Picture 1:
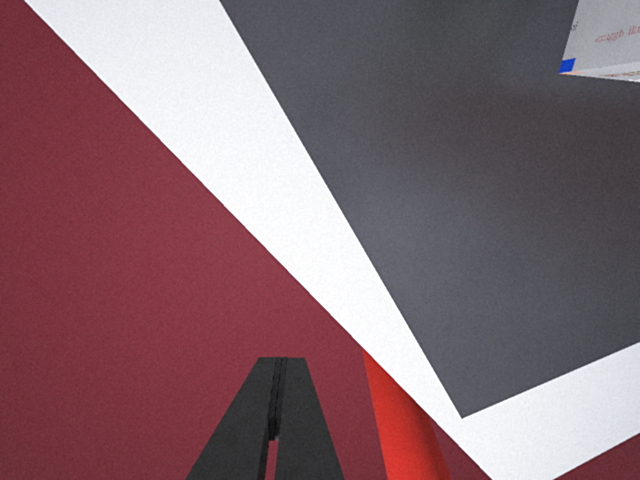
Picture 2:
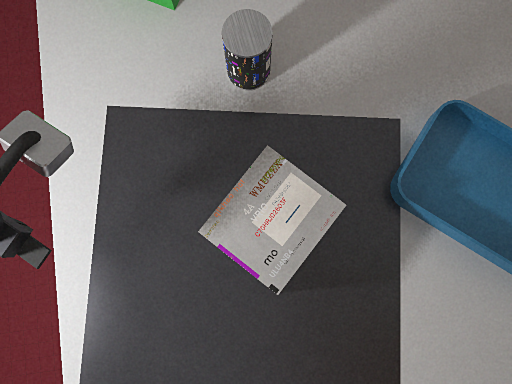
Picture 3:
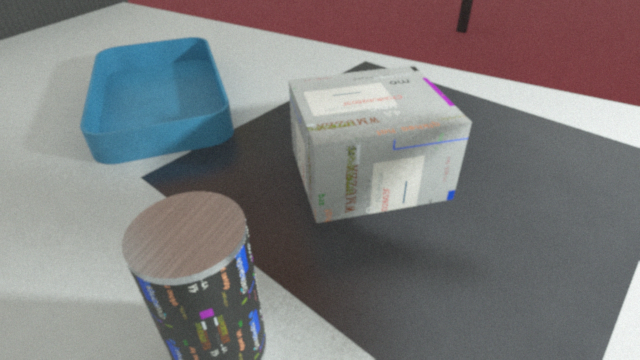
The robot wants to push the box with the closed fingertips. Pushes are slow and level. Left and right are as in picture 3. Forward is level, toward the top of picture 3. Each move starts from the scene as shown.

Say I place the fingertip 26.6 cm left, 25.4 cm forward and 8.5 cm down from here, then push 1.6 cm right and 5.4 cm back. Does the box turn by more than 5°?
No.

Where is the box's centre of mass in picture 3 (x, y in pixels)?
[369, 138]

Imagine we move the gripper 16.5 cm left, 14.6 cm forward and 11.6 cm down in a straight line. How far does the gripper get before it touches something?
About 22.7 cm

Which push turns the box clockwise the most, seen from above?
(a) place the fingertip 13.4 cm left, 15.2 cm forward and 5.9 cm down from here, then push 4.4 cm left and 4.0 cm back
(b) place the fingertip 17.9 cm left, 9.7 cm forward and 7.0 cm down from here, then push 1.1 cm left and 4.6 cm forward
(a)
